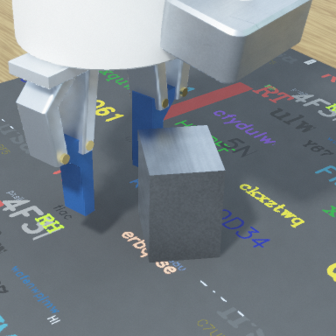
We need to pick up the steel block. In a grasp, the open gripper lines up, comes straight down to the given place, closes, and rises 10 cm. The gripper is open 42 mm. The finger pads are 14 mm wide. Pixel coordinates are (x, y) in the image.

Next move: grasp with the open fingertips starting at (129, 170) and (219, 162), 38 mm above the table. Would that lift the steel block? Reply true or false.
true
